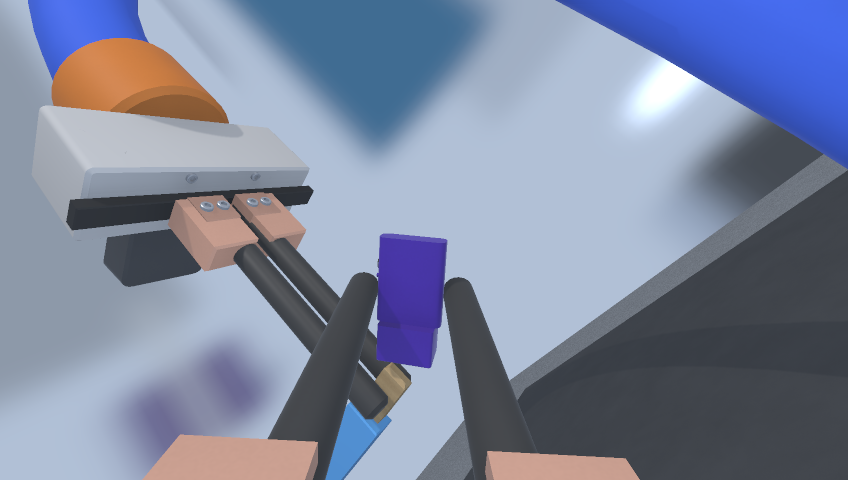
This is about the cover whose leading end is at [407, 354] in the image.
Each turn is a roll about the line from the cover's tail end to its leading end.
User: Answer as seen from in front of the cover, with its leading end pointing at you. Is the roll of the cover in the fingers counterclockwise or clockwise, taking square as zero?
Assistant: Counterclockwise
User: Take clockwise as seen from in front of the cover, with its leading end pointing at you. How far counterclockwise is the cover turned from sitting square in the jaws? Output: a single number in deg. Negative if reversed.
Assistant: +11
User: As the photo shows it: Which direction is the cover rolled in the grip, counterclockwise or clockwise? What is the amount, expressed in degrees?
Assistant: Clockwise, 11°
